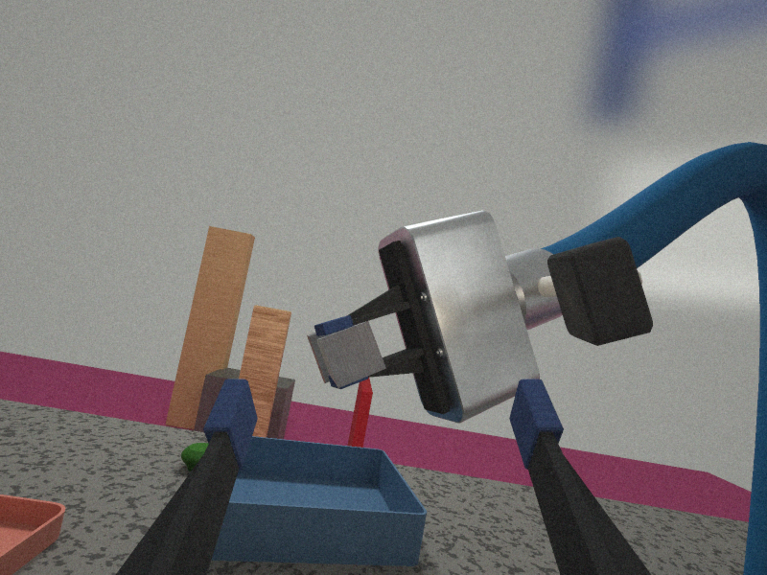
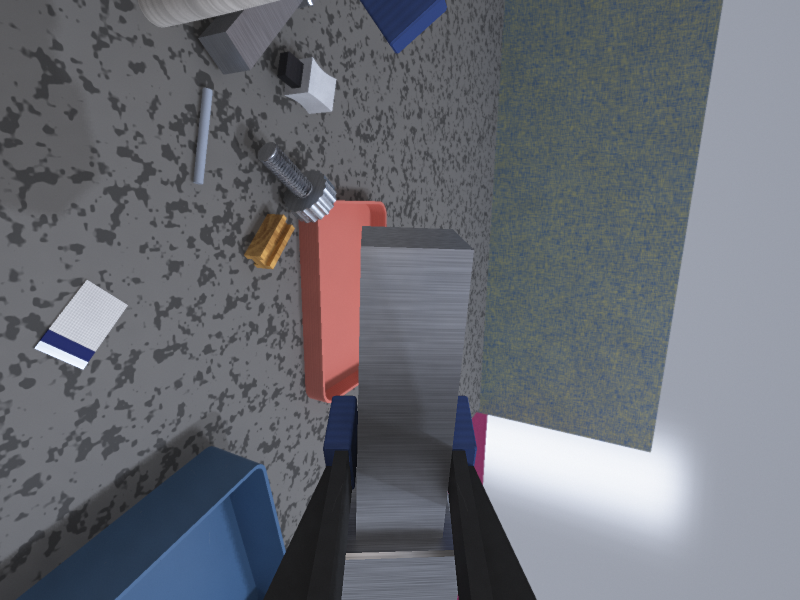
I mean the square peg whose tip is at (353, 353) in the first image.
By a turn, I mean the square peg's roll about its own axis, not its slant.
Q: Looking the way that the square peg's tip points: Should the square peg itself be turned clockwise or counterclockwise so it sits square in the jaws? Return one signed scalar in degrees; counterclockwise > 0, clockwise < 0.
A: 4
